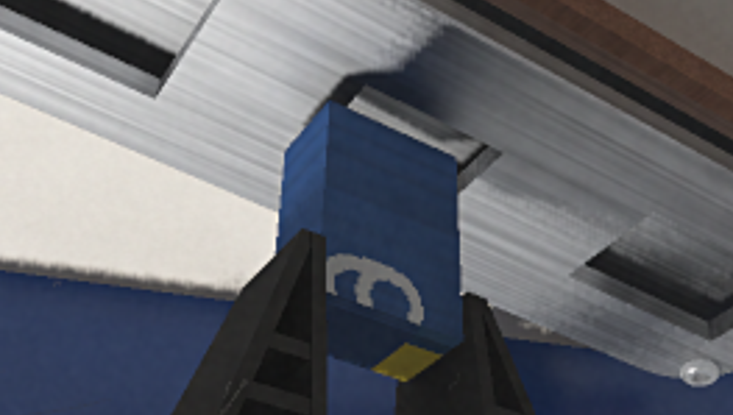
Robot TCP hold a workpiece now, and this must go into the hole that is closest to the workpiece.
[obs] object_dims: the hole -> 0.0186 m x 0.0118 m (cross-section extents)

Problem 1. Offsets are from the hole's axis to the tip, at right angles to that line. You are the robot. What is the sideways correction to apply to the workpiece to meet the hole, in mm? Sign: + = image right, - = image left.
+4.3 mm

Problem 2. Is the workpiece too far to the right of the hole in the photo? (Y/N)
N

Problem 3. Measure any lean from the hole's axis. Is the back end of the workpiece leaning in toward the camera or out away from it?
away

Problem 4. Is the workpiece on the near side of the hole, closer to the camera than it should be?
Yes

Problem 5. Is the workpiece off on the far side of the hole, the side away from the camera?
No

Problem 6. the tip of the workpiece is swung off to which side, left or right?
left

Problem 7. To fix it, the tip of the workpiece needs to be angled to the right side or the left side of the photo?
It needs to be angled to the right side.

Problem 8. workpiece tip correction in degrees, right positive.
3
